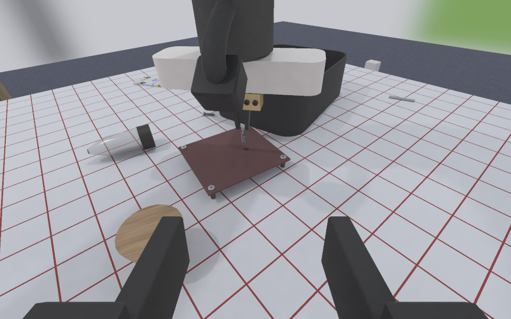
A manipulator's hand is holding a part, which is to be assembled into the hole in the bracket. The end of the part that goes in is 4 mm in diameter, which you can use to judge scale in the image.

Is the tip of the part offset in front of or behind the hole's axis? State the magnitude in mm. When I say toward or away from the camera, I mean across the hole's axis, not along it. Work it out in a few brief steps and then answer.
Tip at (243, 141), hole at (246, 148)
Gap along the axis ≈ 9.2 mm
Pushed straight in, it lands at (244, 148)
Its miss has a component of 0.4 px away from the viewer
Scale that way ≈ 0.52 px/mm
Offset = 0.4 / 0.52 = 0.8 mm
So: behind, 0.8 mm

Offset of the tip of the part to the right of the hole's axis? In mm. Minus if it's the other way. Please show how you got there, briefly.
Tip at (243, 141), hole at (246, 148)
Gap along the axis ≈ 9.2 mm
Pushed straight in, it lands at (244, 148)
Its miss has a component of 2.0 px to the left
Scale that way ≈ 0.89 px/mm
Offset = 2.0 / 0.89 = 2.2 mm
So: -2.2

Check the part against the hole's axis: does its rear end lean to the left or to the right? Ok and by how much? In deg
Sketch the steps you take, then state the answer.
Tip at (243, 141)
10 mm back along its center line: (243, 134)
If it were straight, that would be at (243, 134)
The difference has a component of 0.0 px to the left
At about 0.93 px/mm, that's 0.0 / 0.93 = 0.0 mm
Its rear end leans asin(0.0 / 10) = 0° that way
So: 0°

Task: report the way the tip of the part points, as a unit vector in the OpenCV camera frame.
[0.03, 0.78, 0.62]
